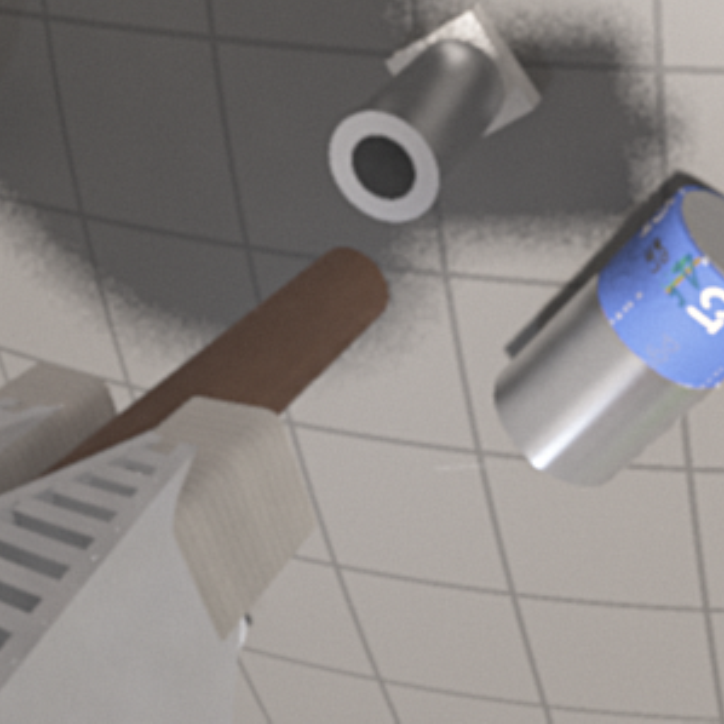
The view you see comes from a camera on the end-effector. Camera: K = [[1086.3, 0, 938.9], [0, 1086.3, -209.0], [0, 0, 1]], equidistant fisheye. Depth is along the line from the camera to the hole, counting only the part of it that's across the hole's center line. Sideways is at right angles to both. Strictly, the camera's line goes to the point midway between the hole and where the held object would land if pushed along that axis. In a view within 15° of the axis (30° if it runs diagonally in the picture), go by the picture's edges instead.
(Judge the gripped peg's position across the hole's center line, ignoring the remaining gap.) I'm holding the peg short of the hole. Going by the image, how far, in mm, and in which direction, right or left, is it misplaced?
6 mm, right

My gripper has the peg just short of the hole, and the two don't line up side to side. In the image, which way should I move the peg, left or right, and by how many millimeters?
Left, 6 mm

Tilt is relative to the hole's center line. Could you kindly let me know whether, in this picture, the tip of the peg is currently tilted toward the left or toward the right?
The tip is tilted toward the right.

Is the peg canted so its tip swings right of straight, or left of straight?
Right

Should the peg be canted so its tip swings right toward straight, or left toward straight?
Left
